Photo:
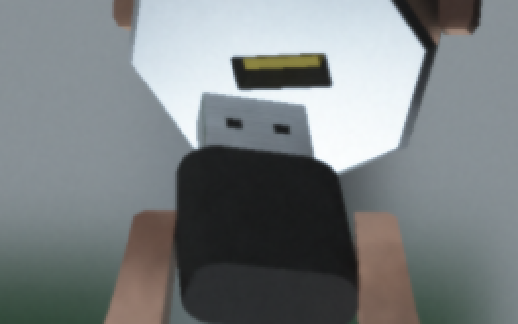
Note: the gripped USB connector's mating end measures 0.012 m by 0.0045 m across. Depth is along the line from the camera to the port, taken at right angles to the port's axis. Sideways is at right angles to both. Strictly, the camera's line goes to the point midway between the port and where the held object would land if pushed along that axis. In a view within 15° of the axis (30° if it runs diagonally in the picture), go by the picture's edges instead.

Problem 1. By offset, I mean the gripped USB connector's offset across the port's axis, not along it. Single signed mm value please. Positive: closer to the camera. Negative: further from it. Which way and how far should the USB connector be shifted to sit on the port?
-1
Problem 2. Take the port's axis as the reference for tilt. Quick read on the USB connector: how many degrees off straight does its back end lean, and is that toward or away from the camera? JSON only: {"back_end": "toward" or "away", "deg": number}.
{"back_end": "toward", "deg": 9}
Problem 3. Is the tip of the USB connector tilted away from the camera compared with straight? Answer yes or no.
yes
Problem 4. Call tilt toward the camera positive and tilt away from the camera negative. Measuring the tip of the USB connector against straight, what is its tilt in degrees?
-9°
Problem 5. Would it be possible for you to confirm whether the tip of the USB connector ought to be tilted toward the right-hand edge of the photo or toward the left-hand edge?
It ought to be tilted toward the right-hand edge.
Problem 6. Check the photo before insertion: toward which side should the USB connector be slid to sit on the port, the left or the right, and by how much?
The right, 1 mm
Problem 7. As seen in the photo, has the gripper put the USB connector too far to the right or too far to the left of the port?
It has put it too far to the left.
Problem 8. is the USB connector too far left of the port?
yes
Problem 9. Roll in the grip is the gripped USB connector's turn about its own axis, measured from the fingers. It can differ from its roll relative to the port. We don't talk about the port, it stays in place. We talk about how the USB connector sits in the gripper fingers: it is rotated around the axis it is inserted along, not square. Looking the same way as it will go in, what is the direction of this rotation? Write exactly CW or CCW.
CW
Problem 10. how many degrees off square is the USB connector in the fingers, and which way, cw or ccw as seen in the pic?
12° cw
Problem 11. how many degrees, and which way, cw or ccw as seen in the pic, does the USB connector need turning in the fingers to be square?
12° ccw
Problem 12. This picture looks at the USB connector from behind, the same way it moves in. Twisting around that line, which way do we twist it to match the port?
Counterclockwise.
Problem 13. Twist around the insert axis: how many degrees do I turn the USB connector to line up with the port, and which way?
24°, counterclockwise
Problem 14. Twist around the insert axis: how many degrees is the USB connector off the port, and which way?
24°, clockwise
